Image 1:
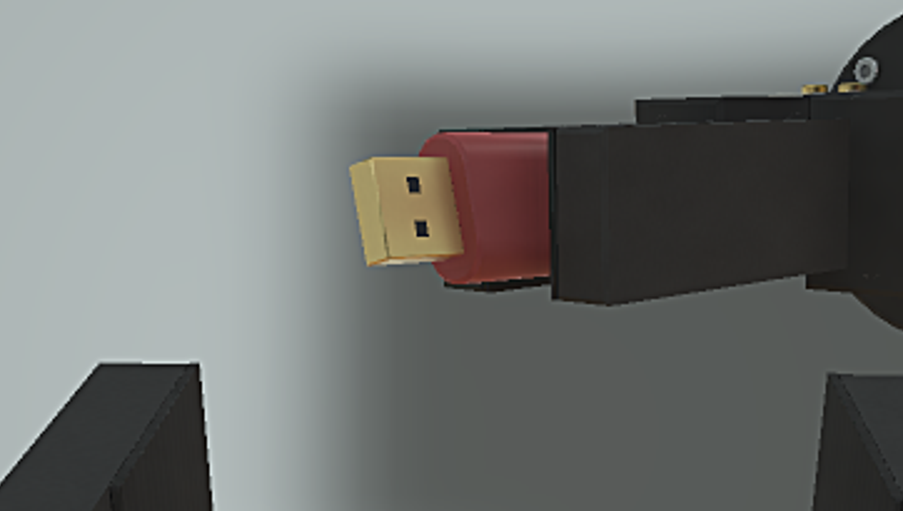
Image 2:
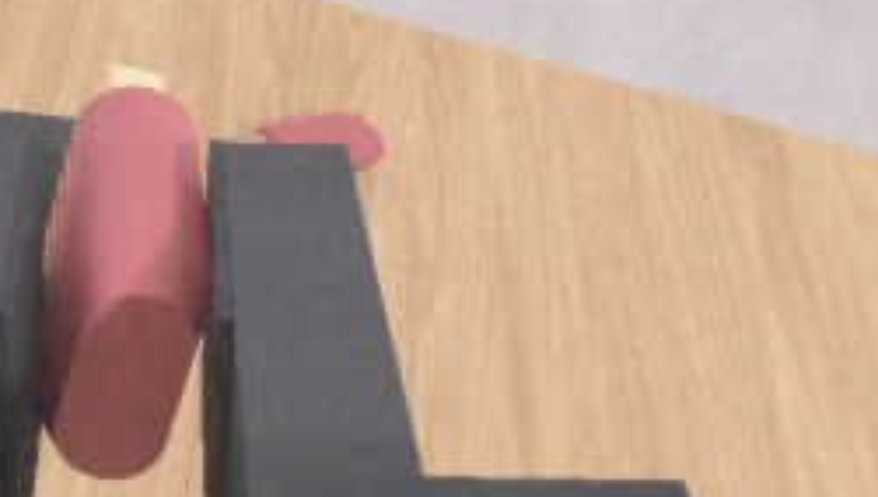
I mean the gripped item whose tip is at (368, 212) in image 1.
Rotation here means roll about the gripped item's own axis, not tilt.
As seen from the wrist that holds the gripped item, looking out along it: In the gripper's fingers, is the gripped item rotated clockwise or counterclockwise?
clockwise
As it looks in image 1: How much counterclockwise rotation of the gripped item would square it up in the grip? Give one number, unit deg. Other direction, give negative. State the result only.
-14
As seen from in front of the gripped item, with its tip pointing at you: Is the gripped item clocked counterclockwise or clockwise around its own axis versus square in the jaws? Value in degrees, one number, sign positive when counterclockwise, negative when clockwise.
14
